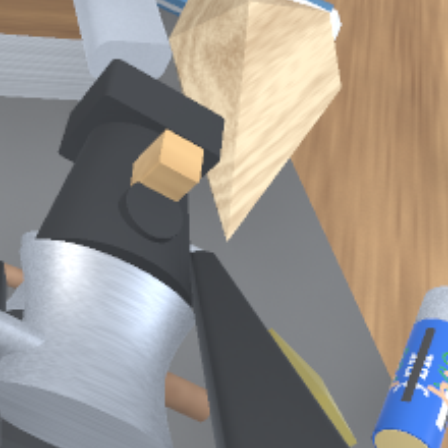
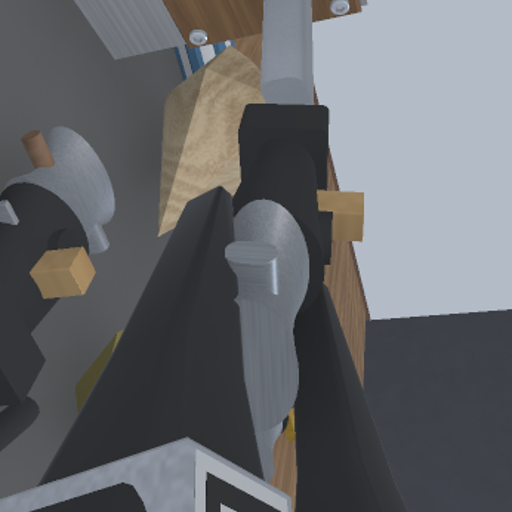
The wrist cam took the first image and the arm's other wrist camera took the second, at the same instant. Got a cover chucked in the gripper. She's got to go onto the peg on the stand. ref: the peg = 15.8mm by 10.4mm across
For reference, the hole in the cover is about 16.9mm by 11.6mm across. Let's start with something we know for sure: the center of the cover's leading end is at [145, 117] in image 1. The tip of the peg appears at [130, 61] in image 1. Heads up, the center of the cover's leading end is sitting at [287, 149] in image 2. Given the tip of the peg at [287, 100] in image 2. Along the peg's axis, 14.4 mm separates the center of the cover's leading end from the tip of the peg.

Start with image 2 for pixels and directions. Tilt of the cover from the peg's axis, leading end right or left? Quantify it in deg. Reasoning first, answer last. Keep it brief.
Leading end at [287, 149]
50 mm back along its center line: [258, 314]
If it were straight, that would be at [285, 370]
The difference has a component of 26.0 px left
At about 5.77 px/mm, that's 26.0 / 5.77 = 4.5 mm
Its rear end leans asin(4.5 / 50) = 5° that way, so its leading end points right
=> Right, 5 degrees

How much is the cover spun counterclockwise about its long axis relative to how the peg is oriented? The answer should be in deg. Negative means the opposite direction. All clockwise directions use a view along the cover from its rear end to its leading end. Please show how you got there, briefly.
Across its leading end, its midline runs from [247, 147] to [328, 151]
Matched to the peg, that would run from [248, 155] to [327, 142]
So it's rolled about 14° clockwise
=> -14

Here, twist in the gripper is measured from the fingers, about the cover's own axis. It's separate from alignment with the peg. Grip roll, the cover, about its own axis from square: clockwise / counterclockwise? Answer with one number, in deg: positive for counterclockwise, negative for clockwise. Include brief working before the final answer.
Across its leading end, its midline runs from [247, 147] to [328, 151]
Square in the fingers, that would run from [253, 165] to [322, 133]
So it's rolled about 31° clockwise
=> -31

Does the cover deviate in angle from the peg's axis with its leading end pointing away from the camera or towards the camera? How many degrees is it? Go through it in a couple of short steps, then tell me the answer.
If it were straight, the cover would be seen about 54° from end-on
It's seen about 33° from end-on
Its rear end leans 54 - 33 = 21° towards the camera, so its leading end points away from the camera
=> Away, 21 degrees

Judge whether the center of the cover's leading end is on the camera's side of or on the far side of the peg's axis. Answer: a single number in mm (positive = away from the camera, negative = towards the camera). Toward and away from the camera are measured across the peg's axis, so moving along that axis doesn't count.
0.0
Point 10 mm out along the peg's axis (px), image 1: [140, 99]
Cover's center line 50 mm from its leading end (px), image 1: [94, 353]
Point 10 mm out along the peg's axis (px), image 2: [287, 134]
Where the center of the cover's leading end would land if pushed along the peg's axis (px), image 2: [287, 100]
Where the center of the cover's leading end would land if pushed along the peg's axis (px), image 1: [130, 61]
